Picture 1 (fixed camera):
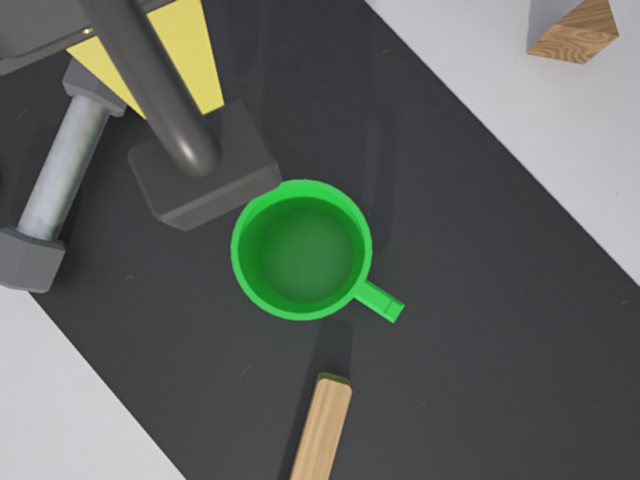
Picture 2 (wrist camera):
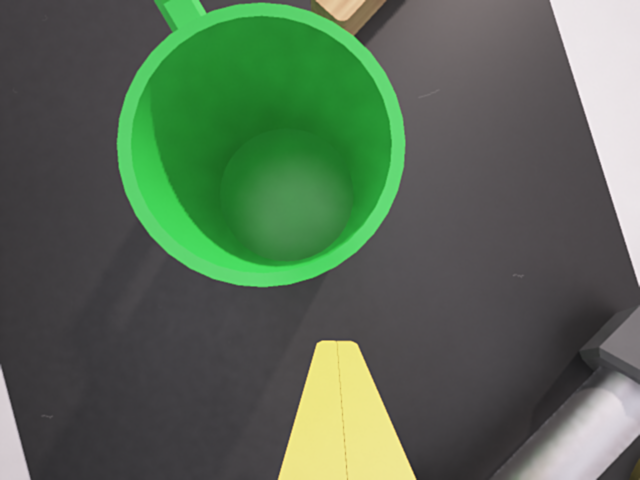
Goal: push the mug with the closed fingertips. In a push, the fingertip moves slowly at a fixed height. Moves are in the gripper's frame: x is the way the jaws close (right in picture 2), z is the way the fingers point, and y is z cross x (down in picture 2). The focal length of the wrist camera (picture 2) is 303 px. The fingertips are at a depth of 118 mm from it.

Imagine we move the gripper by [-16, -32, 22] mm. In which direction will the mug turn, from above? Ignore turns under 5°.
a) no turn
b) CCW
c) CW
a

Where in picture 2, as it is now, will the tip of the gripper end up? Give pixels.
[298, 243]

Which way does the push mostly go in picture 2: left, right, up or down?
up

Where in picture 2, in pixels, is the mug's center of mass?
[273, 169]

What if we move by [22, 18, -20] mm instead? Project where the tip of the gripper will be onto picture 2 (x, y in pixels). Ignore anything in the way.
[394, 421]

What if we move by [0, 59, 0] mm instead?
[329, 422]

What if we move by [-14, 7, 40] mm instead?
[305, 288]

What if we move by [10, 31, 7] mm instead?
[352, 377]

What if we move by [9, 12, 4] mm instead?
[355, 355]

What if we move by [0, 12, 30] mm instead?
[331, 309]
